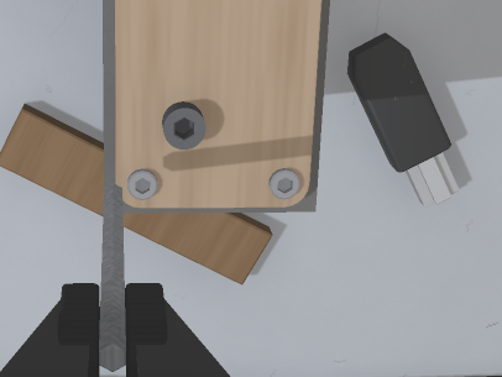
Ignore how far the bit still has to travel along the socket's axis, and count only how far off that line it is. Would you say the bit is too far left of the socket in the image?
Yes

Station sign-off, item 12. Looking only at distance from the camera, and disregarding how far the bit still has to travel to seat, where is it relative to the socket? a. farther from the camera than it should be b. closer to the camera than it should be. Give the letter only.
a

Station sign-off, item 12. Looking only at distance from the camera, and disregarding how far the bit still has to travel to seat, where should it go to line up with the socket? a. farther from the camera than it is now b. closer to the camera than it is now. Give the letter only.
b

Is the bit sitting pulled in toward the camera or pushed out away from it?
Pushed out away from the camera, 7.9 mm.
